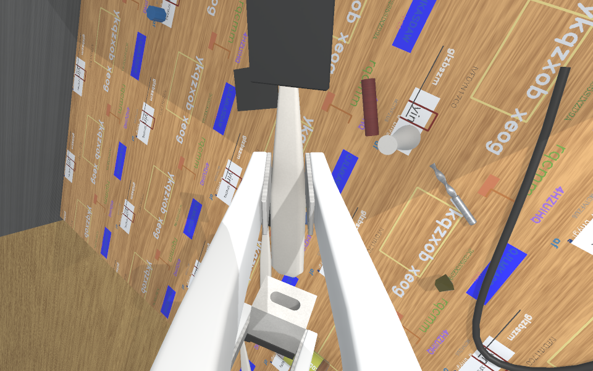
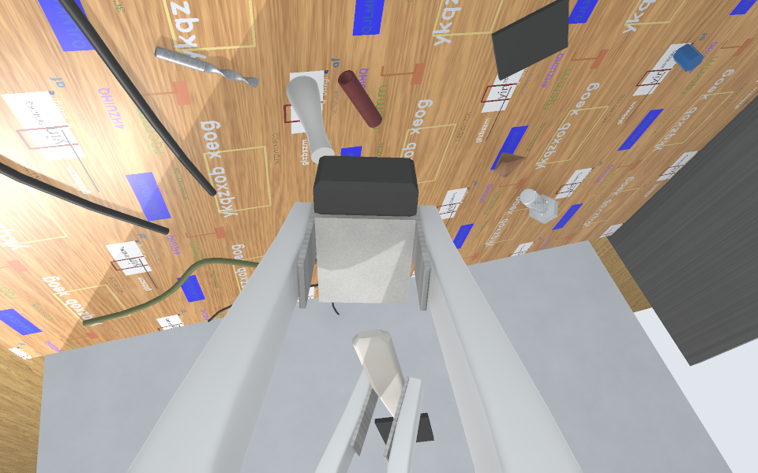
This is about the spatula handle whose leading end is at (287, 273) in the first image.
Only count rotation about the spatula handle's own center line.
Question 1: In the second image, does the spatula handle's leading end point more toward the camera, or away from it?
toward
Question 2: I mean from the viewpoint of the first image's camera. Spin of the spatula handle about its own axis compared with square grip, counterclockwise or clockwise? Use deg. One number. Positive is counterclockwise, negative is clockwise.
-21
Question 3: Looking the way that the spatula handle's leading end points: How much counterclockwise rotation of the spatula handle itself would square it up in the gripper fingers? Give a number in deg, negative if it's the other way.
21
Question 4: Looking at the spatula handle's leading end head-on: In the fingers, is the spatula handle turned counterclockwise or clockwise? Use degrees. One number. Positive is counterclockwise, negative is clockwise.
21
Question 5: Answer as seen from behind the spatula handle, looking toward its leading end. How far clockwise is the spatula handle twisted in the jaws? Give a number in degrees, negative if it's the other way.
21
